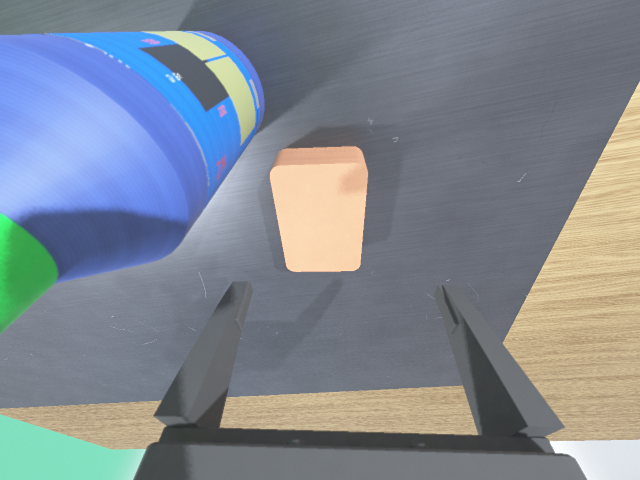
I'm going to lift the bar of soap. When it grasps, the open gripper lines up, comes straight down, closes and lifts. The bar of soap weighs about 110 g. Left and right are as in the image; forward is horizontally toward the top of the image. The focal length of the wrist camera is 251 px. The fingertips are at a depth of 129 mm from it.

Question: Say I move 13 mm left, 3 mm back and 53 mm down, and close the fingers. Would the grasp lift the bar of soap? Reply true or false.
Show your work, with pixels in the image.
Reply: Open fingertips: (251, 227) and (389, 229)
Their height above the table: 30 mm
Way in: clear.
Between the pads: nothing. They close 3 mm short of it.
Answer: false
